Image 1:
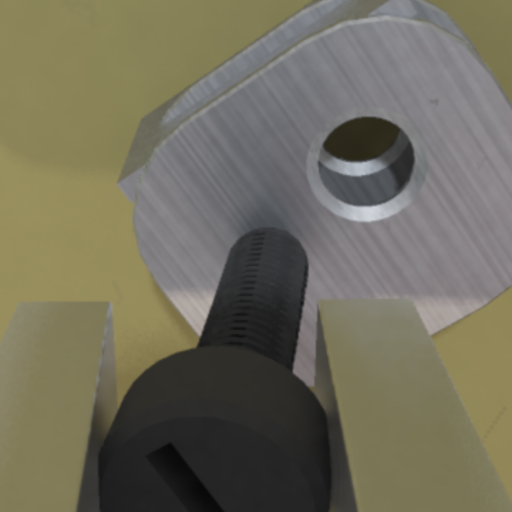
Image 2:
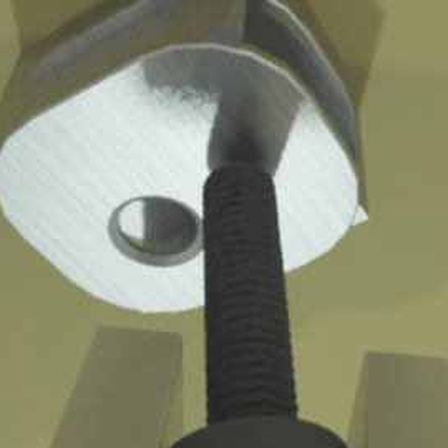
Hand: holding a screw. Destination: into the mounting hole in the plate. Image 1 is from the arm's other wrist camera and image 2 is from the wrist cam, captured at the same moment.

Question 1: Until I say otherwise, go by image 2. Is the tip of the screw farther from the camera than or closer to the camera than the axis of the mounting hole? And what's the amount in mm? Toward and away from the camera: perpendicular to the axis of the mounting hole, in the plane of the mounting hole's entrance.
12.6 mm closer
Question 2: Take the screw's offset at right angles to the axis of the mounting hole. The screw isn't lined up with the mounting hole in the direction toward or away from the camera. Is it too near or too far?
Too near
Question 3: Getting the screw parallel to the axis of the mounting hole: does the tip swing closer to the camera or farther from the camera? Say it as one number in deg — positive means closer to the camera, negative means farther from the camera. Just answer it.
-2
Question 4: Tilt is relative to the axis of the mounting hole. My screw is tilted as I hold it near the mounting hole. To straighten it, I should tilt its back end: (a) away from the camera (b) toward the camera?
b
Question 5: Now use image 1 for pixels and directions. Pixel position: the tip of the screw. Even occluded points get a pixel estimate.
[268, 264]
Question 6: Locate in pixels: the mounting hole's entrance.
[366, 165]
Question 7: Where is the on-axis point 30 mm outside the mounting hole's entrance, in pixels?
[390, 275]
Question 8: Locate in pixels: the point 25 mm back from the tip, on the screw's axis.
[244, 359]
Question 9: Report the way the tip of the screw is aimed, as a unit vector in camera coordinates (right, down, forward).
[0.16, -0.38, 0.91]
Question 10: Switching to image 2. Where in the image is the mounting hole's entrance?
[157, 232]
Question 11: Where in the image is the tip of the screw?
[239, 188]
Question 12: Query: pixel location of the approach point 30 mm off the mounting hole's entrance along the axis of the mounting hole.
[128, 405]
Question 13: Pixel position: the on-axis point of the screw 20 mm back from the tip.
[246, 305]
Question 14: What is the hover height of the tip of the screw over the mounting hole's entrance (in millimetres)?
2.9
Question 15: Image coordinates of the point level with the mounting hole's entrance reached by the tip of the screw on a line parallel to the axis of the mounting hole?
[240, 174]
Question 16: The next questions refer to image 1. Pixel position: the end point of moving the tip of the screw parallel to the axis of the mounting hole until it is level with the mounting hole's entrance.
[268, 254]
